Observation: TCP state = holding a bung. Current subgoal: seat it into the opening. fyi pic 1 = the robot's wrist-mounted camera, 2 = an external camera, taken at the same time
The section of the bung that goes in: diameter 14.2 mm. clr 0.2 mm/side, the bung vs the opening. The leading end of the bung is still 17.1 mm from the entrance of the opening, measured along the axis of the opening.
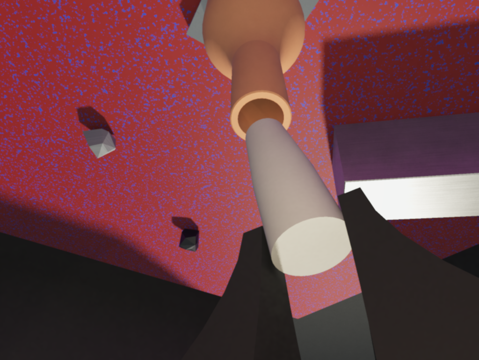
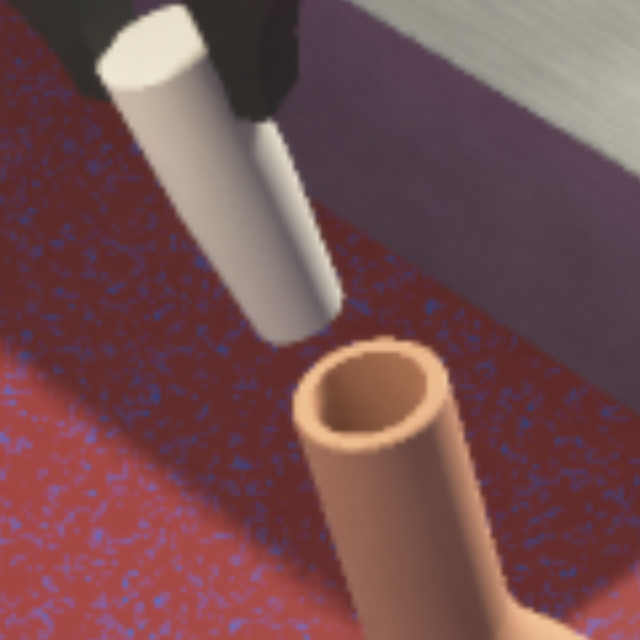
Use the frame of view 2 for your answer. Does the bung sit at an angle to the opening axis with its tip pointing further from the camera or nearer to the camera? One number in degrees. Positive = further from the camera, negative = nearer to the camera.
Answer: -6.2
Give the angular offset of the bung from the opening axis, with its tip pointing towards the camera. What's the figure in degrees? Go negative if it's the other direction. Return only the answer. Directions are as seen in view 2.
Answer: +6.2
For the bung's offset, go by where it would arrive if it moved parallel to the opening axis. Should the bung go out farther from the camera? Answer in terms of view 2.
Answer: Yes
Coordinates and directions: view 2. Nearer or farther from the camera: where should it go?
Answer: farther
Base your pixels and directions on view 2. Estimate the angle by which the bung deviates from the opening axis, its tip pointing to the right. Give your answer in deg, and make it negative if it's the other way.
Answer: +8.3
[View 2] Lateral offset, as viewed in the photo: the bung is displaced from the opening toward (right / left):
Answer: Left
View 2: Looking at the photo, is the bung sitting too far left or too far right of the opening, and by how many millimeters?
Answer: Too far left, 5.1 mm
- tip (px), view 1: (265, 136)
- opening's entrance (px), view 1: (260, 119)
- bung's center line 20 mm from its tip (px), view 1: (284, 181)
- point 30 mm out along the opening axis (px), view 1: (266, 184)
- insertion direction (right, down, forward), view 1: [0.00, -0.68, 0.73]
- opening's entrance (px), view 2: (369, 392)
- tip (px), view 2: (299, 311)
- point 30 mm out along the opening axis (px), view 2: (313, 208)
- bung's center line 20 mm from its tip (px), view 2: (232, 182)
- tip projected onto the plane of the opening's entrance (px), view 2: (332, 413)
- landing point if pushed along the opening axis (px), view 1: (262, 104)
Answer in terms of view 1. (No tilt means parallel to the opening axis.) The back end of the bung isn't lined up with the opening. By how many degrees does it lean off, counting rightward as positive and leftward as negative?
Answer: +9.3°
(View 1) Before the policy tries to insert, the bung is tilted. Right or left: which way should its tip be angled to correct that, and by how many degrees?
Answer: Right, 9.3 degrees
